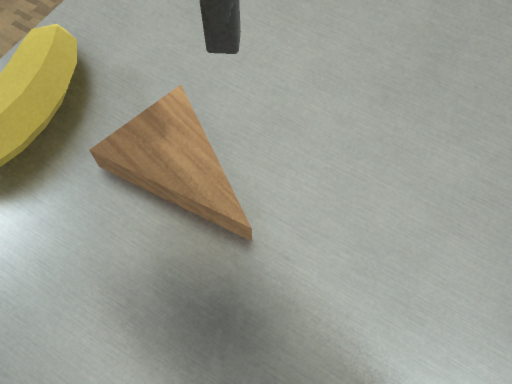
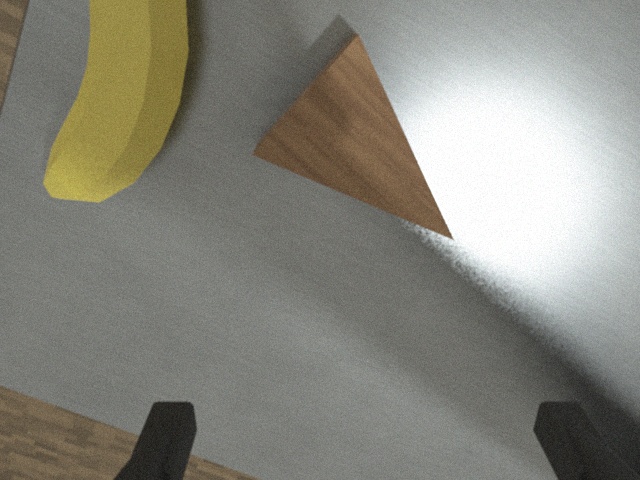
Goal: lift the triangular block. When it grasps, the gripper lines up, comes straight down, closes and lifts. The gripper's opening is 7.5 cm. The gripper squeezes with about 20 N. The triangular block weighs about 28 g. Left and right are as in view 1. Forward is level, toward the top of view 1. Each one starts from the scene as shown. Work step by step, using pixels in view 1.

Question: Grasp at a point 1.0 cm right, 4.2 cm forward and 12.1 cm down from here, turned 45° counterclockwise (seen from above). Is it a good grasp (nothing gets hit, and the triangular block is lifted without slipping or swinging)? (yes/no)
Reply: Open fingertips: [125, 182] and [235, 103]
Their height above the table: 0.8 cm
Way in: clear.
The fingers overlap it by 0.9 cm from their tips.
Width at the pads: 4.7 cm
Once gripped, the pads press on it about 20° from head-on.
Weight: about 28 g
Center of mass: [174, 159], 0.6 cm horizontally from the middle of where it's gripped
The pads can hold that.
Answer: yes

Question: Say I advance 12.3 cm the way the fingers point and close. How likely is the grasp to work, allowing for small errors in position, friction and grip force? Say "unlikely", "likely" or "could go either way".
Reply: Open fingertips: [83, 210] and [231, 218]
Their height above the table: 0.6 cm
Way in: a finger hits the triangular block at [231, 217].
Answer: unlikely

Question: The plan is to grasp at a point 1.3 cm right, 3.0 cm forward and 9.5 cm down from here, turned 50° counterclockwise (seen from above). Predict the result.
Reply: Open fingertips: [118, 182] and [234, 86]
Their height above the table: 3.4 cm
Way in: clear.
Between the pads: nothing. They close 1.7 cm short of it.
Answer: The fingers miss it, and close on air.

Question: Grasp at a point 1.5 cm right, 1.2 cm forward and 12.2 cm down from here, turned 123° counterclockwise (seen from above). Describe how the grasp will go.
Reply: Open fingertips: [158, 138] and [221, 252]
Their height above the table: 0.7 cm
Way in: a finger hits the triangular block at [160, 122].
Answer: A finger hits the triangular block on the way in.

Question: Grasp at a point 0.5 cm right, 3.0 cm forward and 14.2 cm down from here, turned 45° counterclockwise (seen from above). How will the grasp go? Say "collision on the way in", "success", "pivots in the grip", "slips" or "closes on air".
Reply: Open fingertips: [122, 220] and [228, 142]
Their height above the table: -1.4 cm
Way in: a finger hits the table at [232, 132].
Answer: collision on the way in
